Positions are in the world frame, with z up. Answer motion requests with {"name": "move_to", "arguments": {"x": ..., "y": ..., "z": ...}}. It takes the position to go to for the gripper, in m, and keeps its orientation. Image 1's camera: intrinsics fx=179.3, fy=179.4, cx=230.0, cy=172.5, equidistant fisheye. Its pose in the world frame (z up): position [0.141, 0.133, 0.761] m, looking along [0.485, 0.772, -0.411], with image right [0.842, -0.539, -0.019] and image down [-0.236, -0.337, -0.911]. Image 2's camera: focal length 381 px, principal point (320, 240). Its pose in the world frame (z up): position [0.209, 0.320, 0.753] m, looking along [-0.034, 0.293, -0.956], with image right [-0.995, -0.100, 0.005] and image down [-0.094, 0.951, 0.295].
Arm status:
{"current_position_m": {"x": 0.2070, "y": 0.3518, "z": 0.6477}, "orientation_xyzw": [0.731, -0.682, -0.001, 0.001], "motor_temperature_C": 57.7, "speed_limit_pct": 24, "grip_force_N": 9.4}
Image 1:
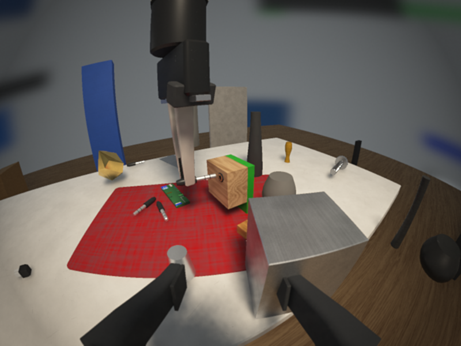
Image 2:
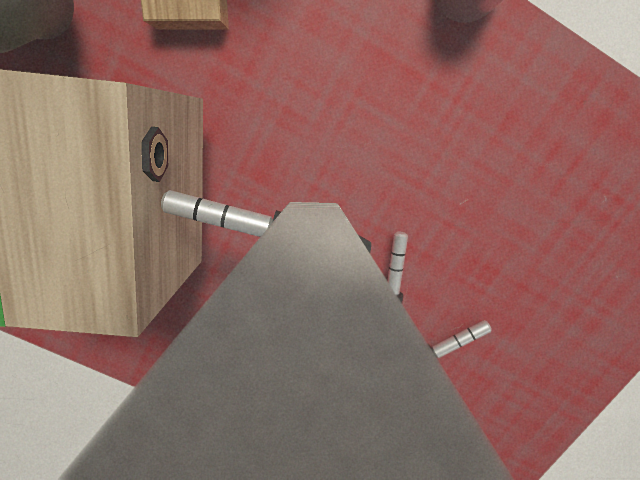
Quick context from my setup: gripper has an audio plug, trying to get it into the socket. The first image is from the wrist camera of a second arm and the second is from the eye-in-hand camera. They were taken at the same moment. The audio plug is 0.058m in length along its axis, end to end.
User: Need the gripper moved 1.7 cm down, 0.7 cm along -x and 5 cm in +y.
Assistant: {"name": "move_to", "arguments": {"x": 0.2000, "y": 0.4018, "z": 0.6307}}
